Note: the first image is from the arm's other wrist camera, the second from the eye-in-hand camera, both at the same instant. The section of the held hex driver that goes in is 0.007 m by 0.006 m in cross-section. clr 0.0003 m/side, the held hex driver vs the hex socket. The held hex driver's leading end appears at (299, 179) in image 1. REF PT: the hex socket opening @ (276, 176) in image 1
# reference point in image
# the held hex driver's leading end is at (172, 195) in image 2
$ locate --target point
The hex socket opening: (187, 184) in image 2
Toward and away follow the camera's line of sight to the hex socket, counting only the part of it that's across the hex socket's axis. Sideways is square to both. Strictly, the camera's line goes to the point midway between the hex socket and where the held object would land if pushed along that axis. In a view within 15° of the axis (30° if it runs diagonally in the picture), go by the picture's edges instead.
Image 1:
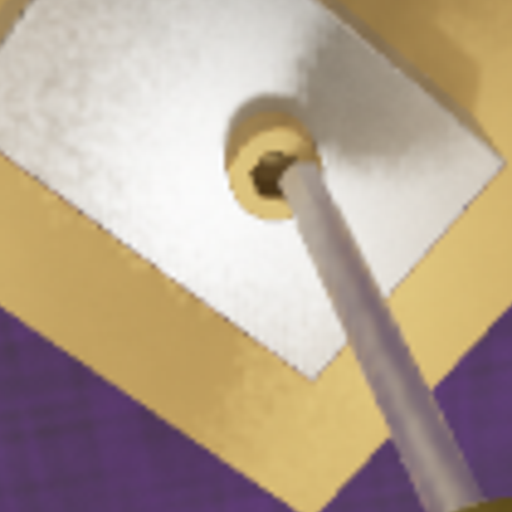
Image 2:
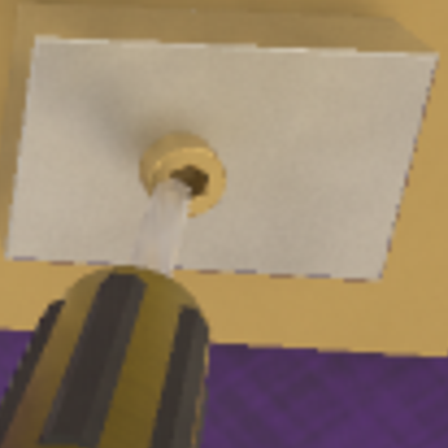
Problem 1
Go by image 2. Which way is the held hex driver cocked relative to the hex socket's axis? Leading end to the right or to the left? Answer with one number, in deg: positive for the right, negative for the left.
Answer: 10

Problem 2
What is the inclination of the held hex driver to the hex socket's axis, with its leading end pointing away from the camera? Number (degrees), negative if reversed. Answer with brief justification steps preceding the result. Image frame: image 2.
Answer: Leading end at (172, 195)
50 mm back along its center line: (147, 275)
If it were straight, that would be at (243, 319)
The difference has a component of 73.8 px nearer to the camera
At about 5.65 px/mm, that's 73.8 / 5.65 = 13.1 mm
Its back end leans asin(13.1 / 50) = 15° that way, so its leading end points further from the camera
=> 15

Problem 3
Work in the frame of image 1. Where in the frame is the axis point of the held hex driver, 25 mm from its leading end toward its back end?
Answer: (348, 282)

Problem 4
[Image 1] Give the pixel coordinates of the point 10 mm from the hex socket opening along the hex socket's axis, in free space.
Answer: (284, 198)

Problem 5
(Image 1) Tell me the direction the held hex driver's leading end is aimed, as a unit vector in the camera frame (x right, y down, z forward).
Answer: [-0.23, -0.75, 0.62]

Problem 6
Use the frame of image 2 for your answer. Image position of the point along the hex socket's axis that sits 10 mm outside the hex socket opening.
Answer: (200, 205)

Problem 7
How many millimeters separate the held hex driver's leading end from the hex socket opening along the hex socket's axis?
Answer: 1.1 mm

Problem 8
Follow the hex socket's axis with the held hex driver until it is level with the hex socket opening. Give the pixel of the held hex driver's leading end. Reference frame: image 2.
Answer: (170, 192)

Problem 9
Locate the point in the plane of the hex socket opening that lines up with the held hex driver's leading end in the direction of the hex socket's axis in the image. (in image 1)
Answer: (298, 177)

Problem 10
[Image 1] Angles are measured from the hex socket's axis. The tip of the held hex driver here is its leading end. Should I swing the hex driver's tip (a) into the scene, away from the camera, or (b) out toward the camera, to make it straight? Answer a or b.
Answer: a
